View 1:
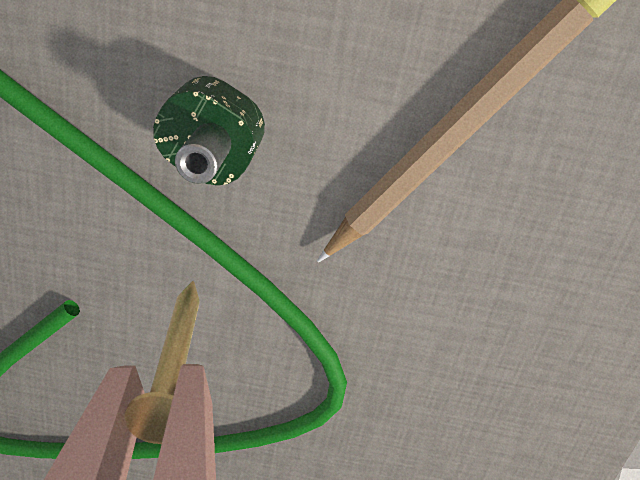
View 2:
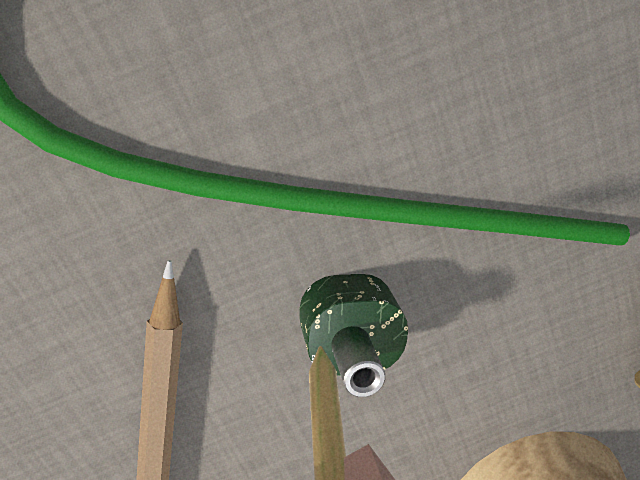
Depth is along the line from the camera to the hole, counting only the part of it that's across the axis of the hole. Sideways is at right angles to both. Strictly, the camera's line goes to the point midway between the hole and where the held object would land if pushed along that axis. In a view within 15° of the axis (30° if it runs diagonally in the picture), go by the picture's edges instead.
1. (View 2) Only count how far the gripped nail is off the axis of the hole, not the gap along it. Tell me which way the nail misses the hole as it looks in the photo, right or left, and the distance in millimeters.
Left, 6.7 millimeters
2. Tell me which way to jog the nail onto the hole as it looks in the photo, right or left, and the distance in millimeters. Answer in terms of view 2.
Right, 6.7 millimeters
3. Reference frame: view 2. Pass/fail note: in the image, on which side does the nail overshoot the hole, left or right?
Left
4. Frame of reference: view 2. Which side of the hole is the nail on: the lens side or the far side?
the lens side
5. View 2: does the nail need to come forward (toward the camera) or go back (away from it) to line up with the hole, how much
back, 23.0 mm
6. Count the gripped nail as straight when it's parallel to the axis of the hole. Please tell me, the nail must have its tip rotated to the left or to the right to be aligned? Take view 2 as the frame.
To the left.
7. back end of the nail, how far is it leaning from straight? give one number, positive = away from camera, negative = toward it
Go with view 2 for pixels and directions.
+2°
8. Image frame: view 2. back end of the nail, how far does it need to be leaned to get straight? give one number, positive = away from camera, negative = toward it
-2°
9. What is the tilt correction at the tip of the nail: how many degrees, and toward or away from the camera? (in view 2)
2° away from the camera
